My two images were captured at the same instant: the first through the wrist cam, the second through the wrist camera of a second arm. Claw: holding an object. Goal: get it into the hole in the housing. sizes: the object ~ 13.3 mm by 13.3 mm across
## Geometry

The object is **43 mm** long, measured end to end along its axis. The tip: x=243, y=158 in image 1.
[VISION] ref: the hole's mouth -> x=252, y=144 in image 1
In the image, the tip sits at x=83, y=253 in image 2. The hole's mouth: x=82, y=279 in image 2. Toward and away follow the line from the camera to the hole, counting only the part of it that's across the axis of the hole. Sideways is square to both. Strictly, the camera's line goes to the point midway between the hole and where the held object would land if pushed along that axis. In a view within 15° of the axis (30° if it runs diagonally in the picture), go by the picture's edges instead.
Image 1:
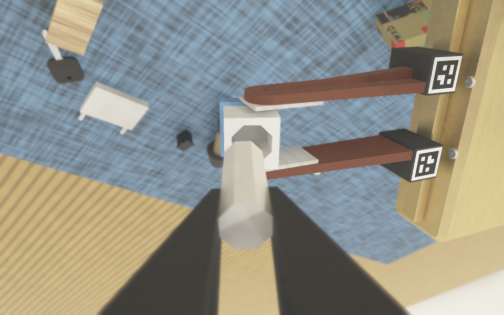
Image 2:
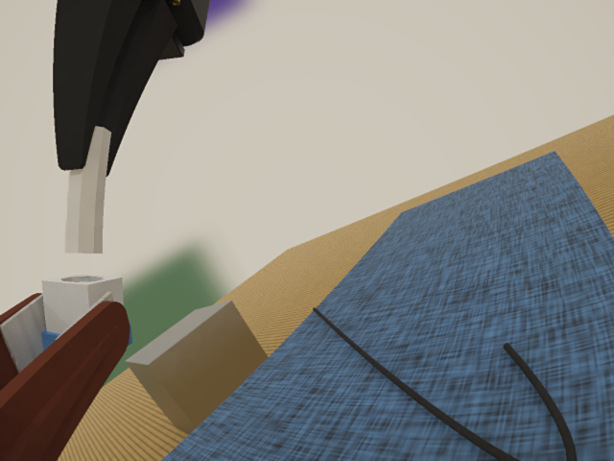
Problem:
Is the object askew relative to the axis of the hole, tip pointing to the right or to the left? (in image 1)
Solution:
Right

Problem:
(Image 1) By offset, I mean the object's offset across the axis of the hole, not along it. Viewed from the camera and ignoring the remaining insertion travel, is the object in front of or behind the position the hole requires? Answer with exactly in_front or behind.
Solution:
behind
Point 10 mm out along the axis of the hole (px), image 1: x=254, y=154
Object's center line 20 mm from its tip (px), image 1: x=244, y=184
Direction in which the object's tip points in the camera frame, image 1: [-0.03, -0.39, 0.92]
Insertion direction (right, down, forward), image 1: [-0.08, -0.39, 0.92]
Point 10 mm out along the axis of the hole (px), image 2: x=81, y=248
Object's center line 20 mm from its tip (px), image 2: x=85, y=194
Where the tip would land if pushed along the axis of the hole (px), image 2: x=84, y=277
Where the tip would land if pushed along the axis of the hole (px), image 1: x=242, y=149

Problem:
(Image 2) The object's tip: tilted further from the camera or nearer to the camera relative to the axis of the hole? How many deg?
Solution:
2 degrees nearer

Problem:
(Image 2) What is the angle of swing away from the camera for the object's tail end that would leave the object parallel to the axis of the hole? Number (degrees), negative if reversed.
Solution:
-2
